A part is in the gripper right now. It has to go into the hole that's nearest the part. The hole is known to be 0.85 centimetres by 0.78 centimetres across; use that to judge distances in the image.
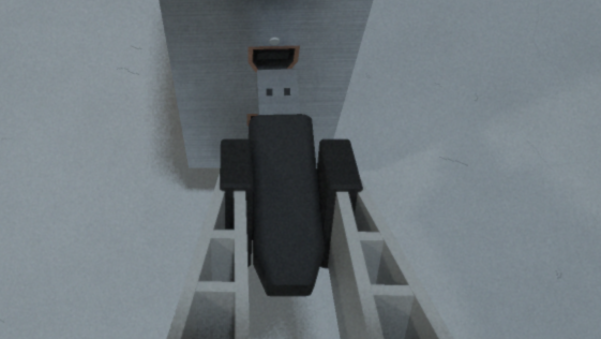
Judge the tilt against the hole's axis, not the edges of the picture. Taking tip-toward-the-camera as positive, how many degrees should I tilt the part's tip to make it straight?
2 degrees
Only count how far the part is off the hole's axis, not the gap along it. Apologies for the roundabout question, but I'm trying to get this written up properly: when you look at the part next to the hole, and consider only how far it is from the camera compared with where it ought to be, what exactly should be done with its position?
Move it closer to the camera
